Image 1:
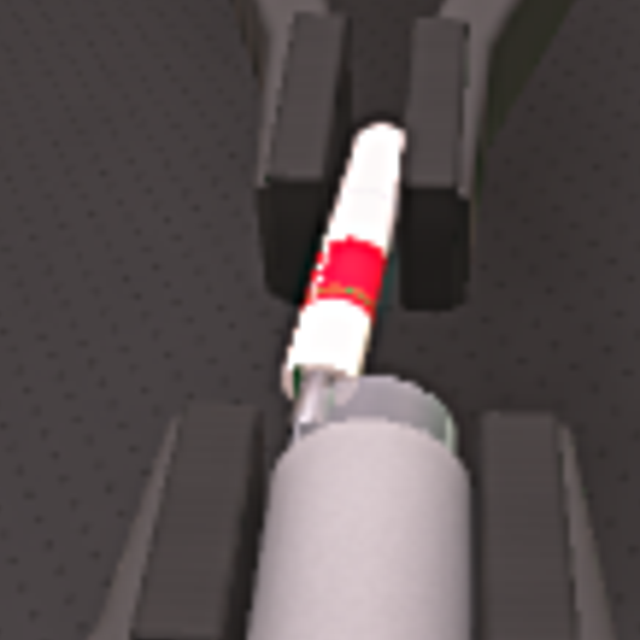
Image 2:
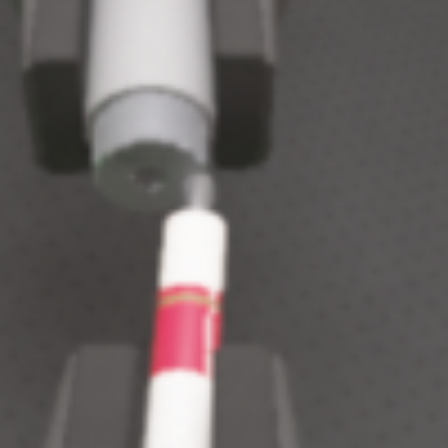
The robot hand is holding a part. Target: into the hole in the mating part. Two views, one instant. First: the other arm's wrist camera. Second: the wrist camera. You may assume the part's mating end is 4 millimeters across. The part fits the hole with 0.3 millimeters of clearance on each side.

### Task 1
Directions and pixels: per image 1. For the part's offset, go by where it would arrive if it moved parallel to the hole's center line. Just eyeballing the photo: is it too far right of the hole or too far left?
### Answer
It's too far left.
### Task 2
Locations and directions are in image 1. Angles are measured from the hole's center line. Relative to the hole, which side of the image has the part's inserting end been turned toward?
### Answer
Left
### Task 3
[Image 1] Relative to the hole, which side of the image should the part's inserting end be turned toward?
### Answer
Right
